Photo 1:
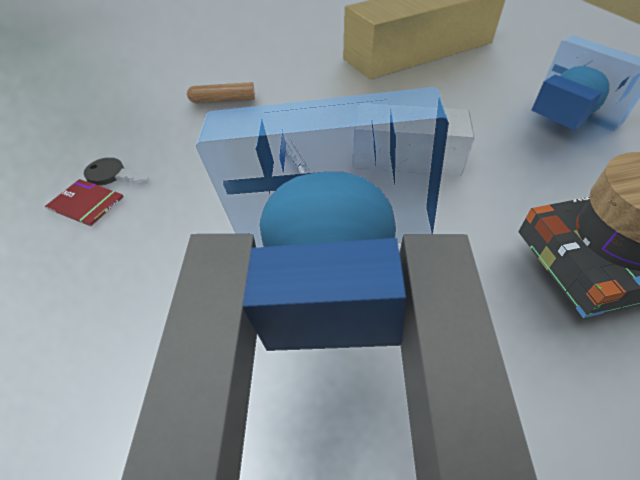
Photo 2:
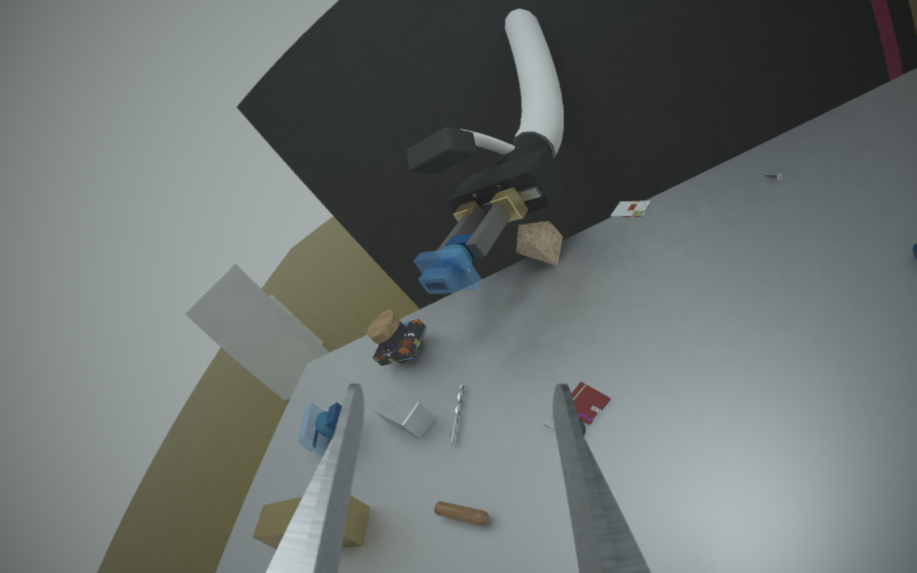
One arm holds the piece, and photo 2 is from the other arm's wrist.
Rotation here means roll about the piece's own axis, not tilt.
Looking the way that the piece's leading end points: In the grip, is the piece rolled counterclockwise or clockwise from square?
counterclockwise
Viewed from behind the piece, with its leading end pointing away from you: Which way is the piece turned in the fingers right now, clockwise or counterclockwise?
counterclockwise
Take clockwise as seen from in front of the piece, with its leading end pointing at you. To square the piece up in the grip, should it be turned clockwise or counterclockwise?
counterclockwise
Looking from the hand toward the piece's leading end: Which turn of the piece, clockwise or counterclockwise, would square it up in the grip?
clockwise
